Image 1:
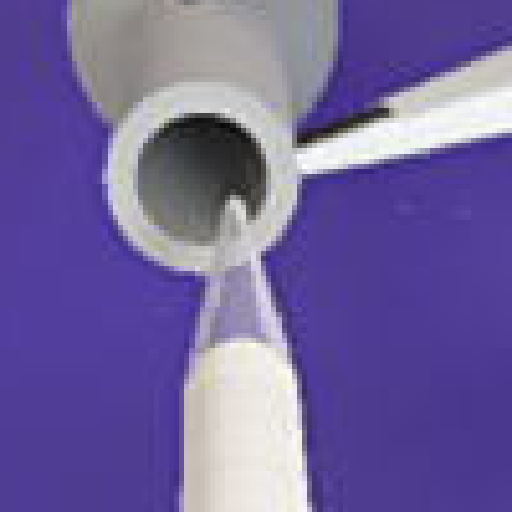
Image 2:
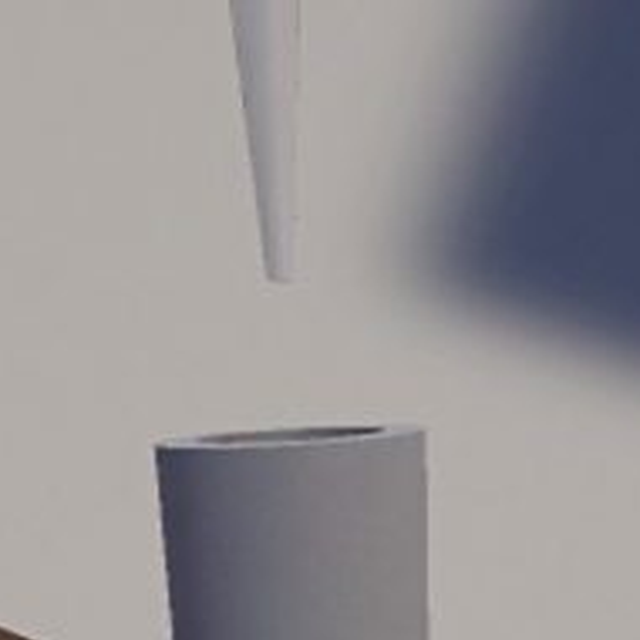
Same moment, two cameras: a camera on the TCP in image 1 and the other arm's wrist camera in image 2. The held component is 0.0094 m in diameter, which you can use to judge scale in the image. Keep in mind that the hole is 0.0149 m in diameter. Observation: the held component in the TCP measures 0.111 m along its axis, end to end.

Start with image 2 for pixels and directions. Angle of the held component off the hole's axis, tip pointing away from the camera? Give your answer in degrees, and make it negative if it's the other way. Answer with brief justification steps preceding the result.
If it were straight, the held component would be seen about 93° from end-on
It's seen about 93° from end-on
Its tail end leans 93 - 93 = 0°
Answer: 0

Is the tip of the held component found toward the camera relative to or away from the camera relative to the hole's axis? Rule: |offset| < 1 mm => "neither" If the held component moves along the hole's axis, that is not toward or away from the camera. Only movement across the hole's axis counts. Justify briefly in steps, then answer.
Image 2: tip at x=279, y=280, hole at x=289, y=435
Image 1: tip at x=234, y=206, hole at x=202, y=180
Let g be the gap along the axis, d the offset away from image 2's camera, and s the offset to the right in image 2
s ≈ -0.1 mm
In image 2 it looks 10.6 mm out along the axis: 1.0 g + 0.06 d = 10.6
In image 1 it looks 3.4 mm across the axis (right is positive): -0.96 d - 0.28 s = 3.4
Solving: g = 10.8 mm, d = -3.5 mm
Answer: toward
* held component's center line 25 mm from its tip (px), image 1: x=237, y=298
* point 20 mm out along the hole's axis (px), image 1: x=201, y=245
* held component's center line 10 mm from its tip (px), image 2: x=271, y=122
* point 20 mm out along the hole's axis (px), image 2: x=274, y=144
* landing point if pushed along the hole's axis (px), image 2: x=287, y=438
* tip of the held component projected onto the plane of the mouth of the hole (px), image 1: x=232, y=172

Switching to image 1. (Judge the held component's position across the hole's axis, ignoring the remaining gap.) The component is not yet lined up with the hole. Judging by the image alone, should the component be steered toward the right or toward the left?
Toward the left

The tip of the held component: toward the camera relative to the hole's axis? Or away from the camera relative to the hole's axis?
toward

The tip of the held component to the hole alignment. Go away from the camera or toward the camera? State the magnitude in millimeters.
0.8 mm away
